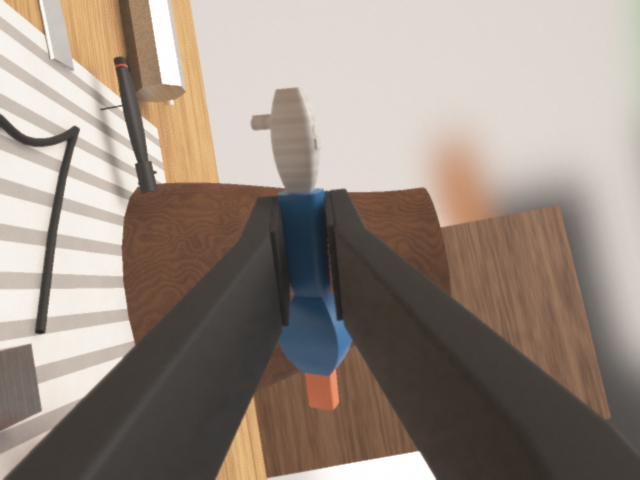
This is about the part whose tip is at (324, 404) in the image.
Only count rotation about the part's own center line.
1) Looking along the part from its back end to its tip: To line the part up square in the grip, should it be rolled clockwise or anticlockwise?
Anticlockwise
